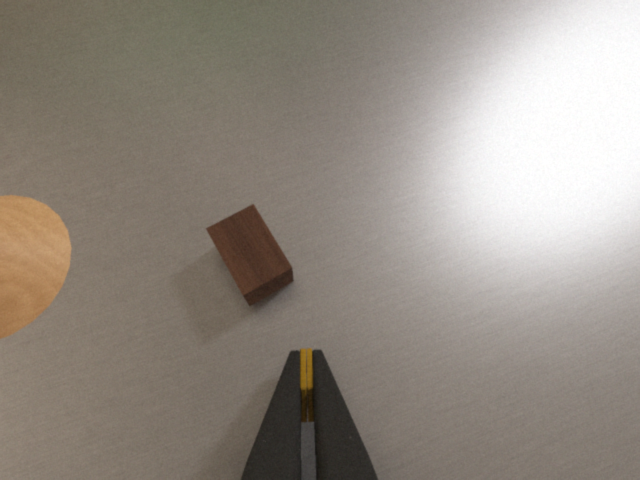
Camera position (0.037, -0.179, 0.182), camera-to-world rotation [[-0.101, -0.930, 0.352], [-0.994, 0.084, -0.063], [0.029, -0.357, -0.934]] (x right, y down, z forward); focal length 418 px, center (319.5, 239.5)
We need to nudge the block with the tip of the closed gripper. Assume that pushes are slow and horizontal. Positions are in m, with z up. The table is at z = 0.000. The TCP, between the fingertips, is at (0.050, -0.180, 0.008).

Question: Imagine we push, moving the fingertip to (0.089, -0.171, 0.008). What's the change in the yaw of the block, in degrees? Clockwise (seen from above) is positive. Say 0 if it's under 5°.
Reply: -11
